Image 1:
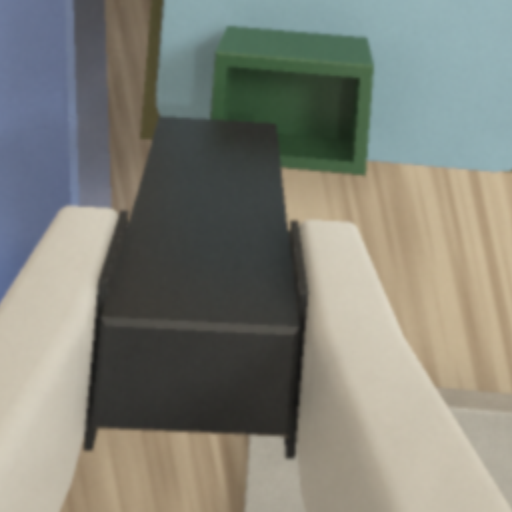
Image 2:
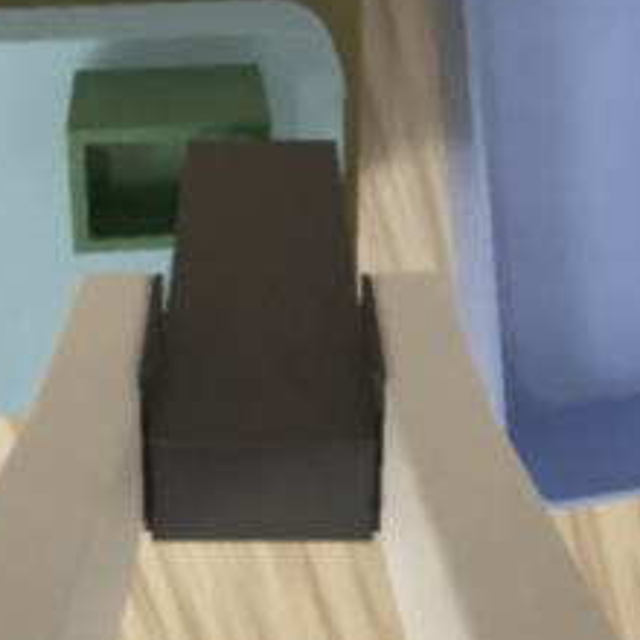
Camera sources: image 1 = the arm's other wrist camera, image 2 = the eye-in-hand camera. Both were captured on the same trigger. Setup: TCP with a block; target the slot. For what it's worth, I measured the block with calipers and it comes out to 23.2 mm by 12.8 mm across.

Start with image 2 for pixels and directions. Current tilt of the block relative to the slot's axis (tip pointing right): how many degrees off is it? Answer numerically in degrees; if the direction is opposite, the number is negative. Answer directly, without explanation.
5
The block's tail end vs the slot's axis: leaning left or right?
left
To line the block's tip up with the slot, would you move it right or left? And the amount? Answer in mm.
14.7 mm left
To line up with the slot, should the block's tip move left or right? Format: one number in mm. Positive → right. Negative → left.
-14.7
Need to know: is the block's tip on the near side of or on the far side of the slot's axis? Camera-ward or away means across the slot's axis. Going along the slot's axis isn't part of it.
near side
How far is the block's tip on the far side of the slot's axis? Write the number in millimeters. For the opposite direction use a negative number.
-4.8
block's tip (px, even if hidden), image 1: (215, 151)
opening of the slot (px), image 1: (290, 114)
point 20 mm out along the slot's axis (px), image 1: (286, 151)
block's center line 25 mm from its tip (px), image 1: (210, 209)
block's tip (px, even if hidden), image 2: (262, 174)
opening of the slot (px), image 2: (171, 188)
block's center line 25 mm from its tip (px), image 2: (262, 263)
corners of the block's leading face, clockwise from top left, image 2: (191, 141), (332, 141), (331, 207), (192, 207)
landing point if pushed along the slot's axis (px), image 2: (257, 151)
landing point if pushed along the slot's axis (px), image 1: (219, 136)
